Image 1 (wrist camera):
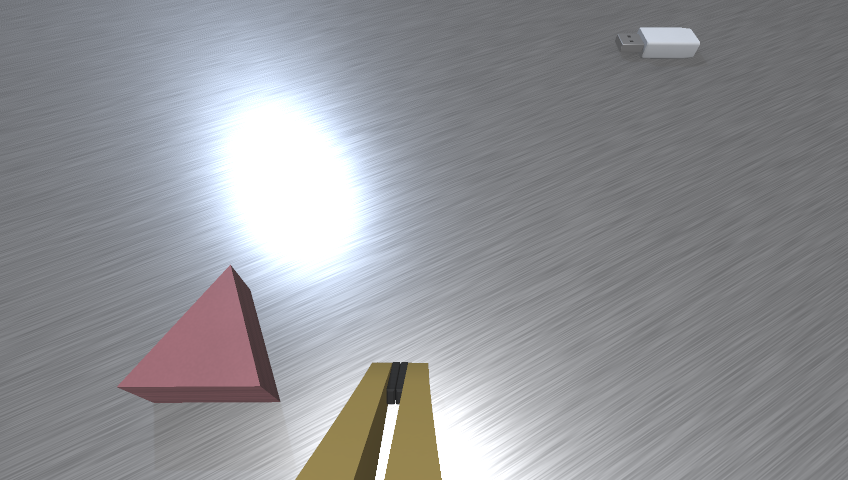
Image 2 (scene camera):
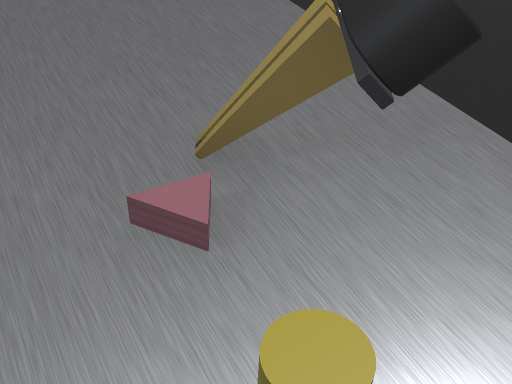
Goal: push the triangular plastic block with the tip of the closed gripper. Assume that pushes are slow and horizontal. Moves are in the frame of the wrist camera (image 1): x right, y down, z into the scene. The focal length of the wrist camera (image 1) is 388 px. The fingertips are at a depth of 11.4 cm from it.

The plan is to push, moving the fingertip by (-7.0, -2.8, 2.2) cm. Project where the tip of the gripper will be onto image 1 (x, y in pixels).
(206, 266)

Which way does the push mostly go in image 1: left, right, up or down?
left

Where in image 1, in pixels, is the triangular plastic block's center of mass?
(217, 350)

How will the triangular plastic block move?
It slides, and turns counterclockwise by about 20° (seen from above).

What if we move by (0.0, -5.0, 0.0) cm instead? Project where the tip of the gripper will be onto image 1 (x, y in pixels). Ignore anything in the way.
(400, 198)
